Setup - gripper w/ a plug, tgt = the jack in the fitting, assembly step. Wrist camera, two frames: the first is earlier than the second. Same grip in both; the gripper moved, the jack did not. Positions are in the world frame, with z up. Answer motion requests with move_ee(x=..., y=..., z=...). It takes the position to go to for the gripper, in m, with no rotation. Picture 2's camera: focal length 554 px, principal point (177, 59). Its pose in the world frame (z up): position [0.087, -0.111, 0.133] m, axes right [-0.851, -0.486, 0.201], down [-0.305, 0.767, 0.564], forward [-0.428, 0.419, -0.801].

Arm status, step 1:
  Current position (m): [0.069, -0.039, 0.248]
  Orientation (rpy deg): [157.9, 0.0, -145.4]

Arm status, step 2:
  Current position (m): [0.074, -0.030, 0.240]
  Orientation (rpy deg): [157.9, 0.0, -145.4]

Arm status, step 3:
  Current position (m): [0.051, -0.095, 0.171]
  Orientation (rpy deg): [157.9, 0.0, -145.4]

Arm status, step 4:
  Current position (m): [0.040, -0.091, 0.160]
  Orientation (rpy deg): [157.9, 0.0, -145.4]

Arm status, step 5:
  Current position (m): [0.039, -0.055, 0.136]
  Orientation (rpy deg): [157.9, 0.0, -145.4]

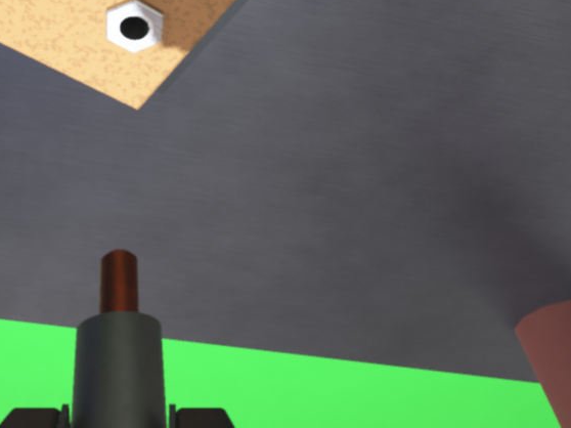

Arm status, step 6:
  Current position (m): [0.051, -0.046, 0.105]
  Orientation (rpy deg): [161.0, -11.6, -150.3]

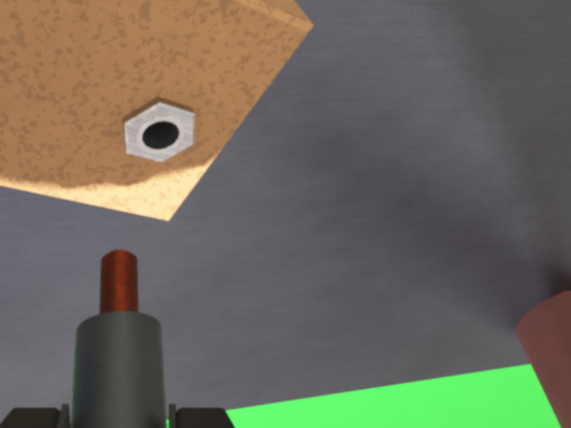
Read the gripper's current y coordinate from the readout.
-0.046 m
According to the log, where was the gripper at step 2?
[0.074, -0.030, 0.240]
